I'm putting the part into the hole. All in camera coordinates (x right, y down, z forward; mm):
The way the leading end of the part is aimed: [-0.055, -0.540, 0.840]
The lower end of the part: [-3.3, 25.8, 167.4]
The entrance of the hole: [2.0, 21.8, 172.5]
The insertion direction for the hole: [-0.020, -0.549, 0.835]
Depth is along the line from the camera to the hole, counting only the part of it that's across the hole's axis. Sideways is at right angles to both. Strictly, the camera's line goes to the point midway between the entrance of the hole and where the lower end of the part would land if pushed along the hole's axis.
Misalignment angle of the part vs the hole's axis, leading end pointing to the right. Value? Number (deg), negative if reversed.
-2

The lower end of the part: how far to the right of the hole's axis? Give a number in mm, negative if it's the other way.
-5

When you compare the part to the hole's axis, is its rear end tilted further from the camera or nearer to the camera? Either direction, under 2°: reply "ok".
ok

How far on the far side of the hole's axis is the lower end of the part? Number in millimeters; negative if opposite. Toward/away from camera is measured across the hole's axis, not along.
0
